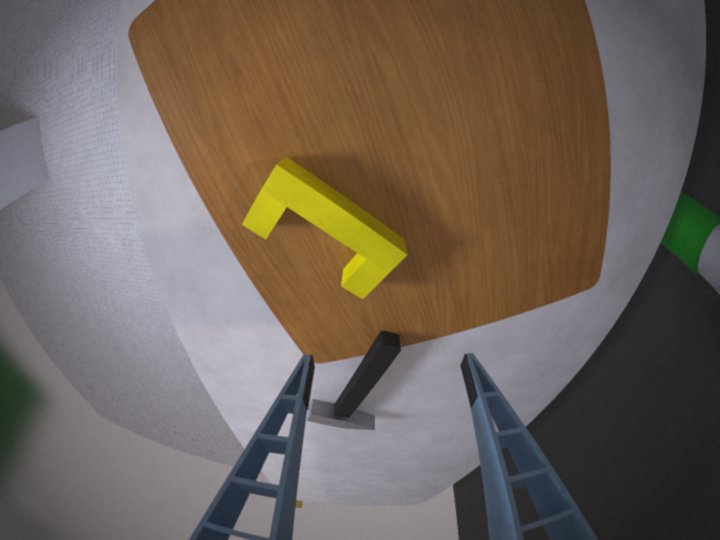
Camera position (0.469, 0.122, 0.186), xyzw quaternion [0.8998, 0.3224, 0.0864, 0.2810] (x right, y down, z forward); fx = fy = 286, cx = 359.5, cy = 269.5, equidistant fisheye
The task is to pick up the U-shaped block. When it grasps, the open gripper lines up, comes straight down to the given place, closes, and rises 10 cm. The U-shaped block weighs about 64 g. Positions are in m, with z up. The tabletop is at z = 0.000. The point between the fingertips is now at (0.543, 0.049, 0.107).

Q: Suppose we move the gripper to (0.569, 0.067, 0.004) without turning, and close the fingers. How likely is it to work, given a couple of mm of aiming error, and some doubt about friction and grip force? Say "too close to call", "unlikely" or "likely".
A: unlikely

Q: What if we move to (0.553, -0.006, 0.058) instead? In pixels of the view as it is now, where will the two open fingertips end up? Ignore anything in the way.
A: (294, 346) and (392, 348)
